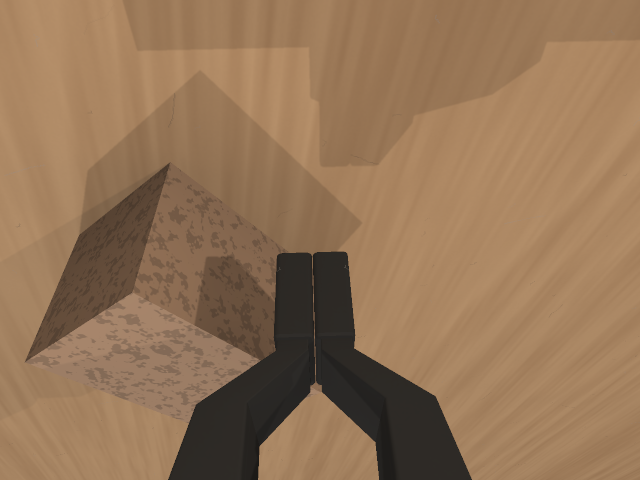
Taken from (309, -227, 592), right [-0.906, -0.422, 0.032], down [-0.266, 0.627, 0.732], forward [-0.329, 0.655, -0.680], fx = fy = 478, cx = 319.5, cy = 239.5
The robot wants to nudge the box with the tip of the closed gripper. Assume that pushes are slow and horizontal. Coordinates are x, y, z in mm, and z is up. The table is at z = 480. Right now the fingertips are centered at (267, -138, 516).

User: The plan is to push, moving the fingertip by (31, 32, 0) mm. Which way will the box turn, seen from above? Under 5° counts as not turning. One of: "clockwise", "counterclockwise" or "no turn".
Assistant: counterclockwise

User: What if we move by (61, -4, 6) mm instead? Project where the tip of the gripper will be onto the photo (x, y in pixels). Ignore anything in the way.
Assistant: (51, 218)

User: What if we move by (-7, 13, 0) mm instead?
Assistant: (316, 313)

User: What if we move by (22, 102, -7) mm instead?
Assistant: (154, 399)

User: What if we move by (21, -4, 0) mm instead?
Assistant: (237, 250)

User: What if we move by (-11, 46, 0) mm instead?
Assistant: (284, 368)

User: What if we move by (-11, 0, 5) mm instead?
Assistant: (351, 306)
